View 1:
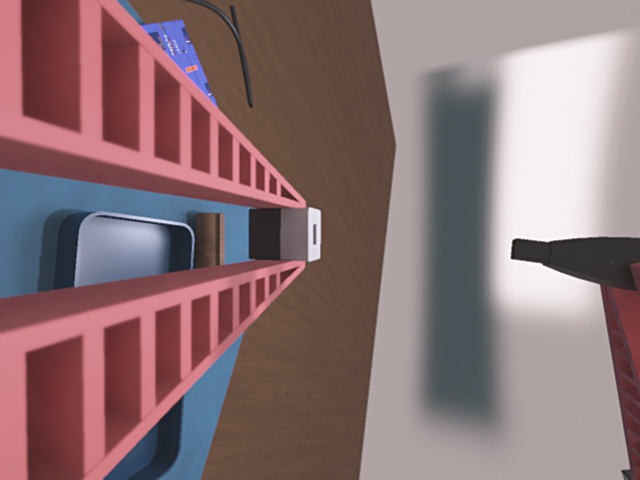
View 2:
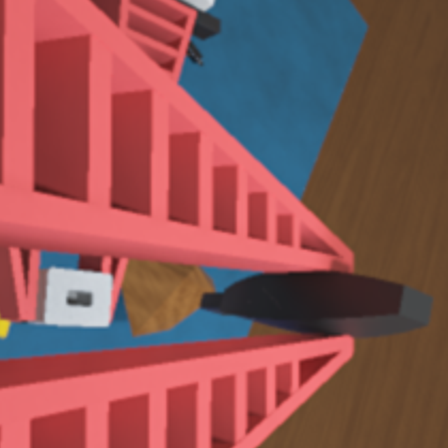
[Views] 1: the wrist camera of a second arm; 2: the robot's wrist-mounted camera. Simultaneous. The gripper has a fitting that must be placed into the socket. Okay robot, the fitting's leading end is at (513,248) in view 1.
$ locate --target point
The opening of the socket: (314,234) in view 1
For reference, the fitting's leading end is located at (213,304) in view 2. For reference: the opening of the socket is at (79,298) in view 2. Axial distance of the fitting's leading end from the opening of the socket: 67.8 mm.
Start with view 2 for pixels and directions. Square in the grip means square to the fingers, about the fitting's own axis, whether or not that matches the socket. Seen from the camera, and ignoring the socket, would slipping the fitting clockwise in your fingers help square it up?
No
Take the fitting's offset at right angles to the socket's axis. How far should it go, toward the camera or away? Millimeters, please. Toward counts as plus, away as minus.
-4.2 mm
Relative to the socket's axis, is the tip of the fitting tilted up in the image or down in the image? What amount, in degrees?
0°
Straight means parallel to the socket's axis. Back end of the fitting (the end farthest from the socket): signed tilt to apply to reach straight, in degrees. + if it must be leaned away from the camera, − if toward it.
7°
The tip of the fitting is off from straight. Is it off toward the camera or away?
away
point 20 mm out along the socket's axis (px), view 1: (367,234)
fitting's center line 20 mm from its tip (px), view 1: (584,258)
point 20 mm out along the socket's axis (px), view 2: (116,298)
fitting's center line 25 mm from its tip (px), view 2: (278,304)
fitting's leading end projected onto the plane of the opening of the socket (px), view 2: (65,302)
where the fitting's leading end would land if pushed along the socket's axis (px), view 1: (315,245)
